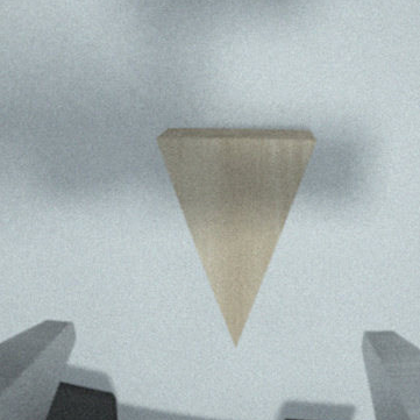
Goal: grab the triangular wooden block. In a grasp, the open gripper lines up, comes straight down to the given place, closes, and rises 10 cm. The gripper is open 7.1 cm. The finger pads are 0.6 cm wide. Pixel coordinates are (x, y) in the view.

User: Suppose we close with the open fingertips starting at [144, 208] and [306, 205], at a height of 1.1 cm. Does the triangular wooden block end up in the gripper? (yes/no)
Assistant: yes
